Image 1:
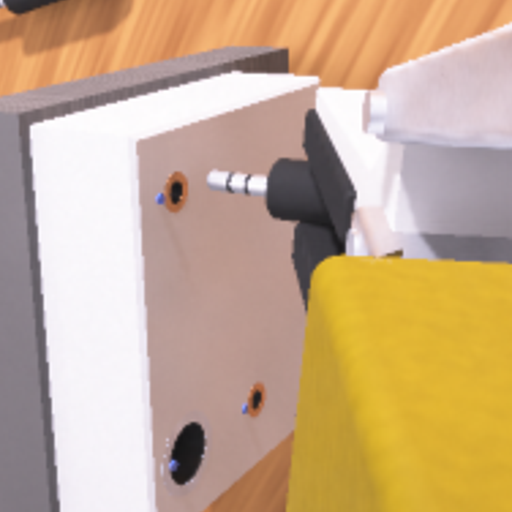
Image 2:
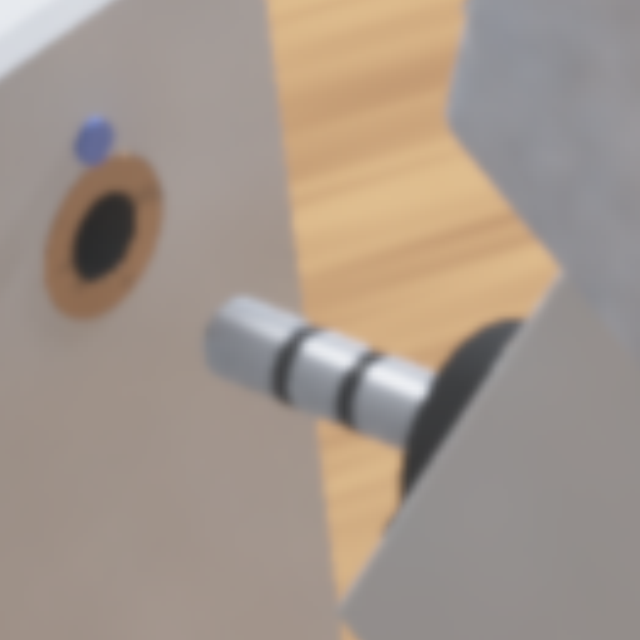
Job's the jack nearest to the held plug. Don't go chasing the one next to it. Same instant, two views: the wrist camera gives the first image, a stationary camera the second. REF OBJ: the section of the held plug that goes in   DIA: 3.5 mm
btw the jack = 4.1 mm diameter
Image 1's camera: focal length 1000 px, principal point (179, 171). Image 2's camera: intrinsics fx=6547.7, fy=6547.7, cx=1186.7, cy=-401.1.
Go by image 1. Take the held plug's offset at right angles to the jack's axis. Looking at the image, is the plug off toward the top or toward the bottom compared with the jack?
It's off toward the top of the image.
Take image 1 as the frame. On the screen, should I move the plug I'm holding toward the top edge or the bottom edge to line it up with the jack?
bottom
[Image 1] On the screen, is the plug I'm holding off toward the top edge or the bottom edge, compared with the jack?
top
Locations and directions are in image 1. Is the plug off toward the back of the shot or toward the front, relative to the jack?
Toward the back
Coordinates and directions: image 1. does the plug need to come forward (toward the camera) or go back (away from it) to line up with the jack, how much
forward, 3.7 mm
